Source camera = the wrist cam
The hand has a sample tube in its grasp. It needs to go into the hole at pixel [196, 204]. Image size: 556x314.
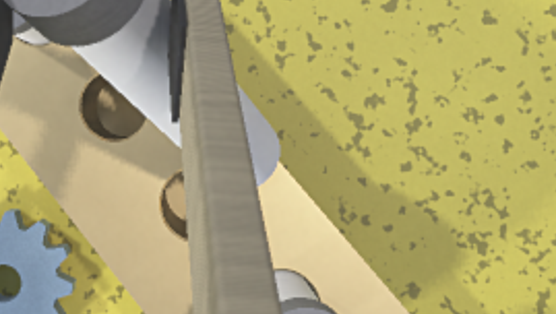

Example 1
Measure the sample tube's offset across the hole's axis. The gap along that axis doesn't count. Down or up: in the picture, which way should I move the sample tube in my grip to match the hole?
down
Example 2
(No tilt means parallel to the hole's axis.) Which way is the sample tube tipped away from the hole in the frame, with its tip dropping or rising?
dropping
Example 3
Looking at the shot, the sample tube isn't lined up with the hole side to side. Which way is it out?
Right
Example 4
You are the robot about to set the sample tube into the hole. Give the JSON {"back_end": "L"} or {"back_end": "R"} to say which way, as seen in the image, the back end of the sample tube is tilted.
{"back_end": "L"}
